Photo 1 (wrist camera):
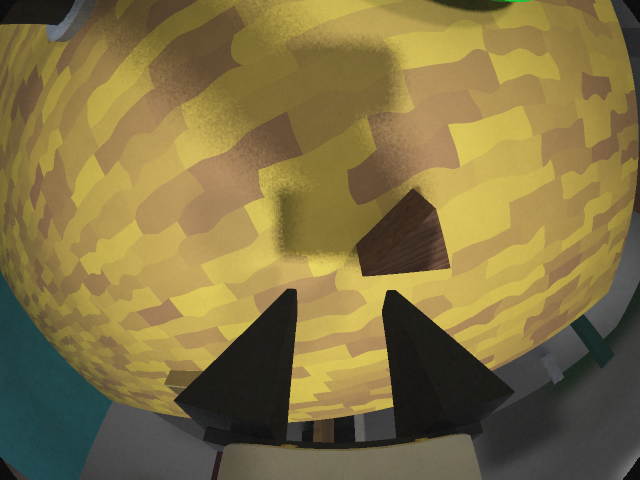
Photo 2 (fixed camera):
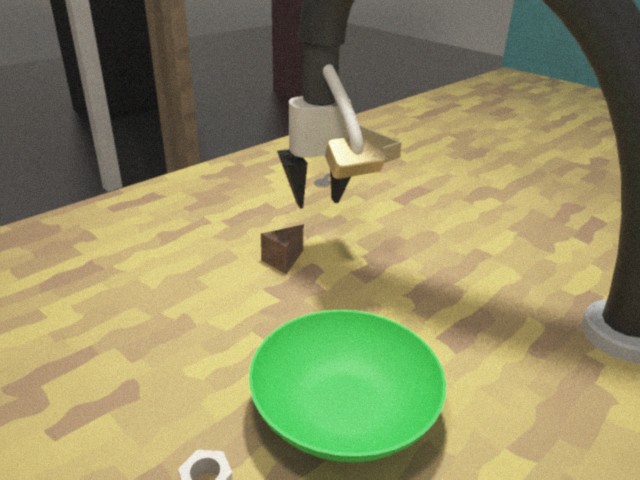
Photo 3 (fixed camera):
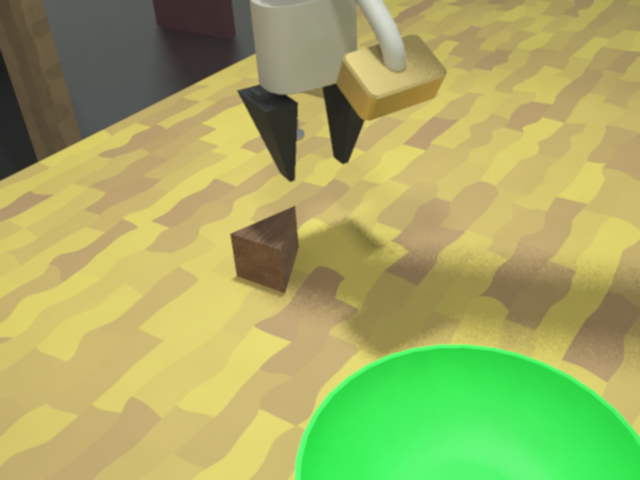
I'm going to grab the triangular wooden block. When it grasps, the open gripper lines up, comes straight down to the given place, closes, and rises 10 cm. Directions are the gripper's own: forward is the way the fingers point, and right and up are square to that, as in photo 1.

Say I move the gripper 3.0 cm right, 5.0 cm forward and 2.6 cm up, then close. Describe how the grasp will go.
A finger hits the triangular wooden block on the way in.
